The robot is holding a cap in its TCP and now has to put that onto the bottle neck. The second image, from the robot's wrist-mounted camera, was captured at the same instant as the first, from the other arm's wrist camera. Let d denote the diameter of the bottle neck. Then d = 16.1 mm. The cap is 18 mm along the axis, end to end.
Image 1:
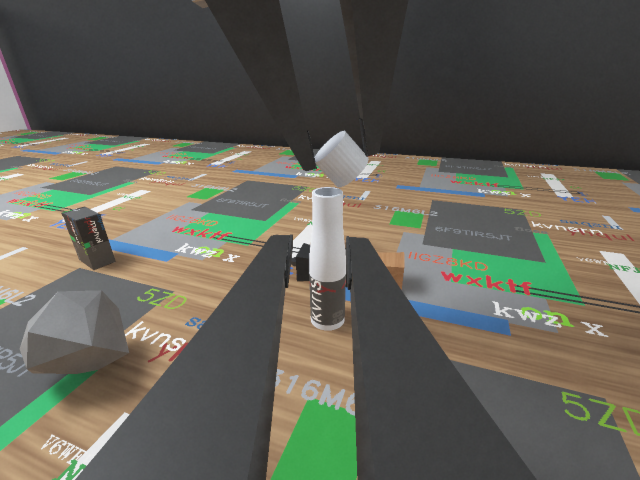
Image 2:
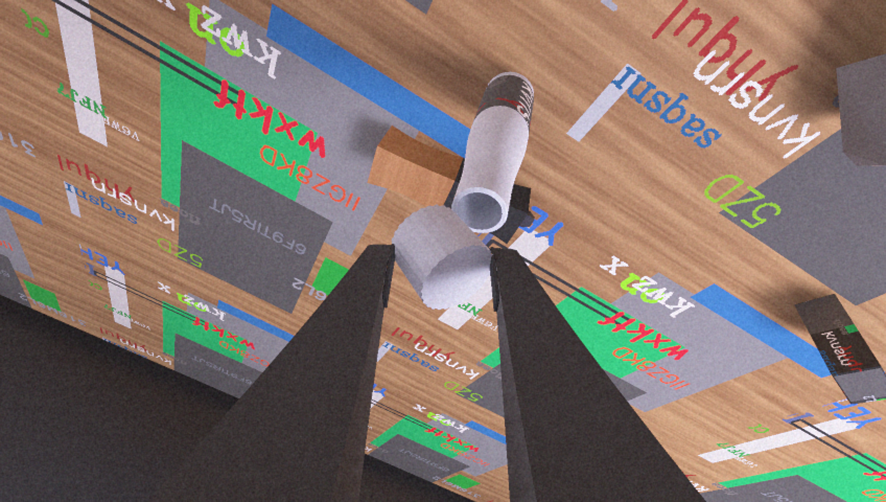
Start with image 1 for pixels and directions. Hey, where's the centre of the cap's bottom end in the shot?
x=352, y=171
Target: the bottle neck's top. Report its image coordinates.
x=327, y=191
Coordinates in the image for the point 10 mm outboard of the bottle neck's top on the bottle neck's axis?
x=327, y=172
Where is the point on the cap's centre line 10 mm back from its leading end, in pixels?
x=339, y=158
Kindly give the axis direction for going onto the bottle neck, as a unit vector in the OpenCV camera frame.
[0.01, 0.89, 0.45]
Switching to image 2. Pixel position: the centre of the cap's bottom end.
x=425, y=237
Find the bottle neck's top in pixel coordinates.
x=479, y=211
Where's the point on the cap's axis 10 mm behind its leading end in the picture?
x=442, y=259
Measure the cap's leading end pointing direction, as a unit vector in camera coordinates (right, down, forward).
[-0.50, -0.61, 0.62]
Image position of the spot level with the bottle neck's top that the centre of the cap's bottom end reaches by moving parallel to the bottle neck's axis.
x=432, y=219
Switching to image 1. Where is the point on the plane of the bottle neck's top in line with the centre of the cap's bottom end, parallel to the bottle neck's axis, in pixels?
x=351, y=187
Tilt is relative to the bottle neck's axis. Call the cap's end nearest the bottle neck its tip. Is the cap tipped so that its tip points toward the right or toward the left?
Its tip points toward the right.
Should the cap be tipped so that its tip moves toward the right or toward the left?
Its tip should move toward the left.
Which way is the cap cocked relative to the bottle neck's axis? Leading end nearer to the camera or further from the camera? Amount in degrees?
8° further
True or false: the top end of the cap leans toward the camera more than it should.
True
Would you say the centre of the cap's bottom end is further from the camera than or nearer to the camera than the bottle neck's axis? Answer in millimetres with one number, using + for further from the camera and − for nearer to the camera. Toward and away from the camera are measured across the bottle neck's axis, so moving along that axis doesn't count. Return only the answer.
8
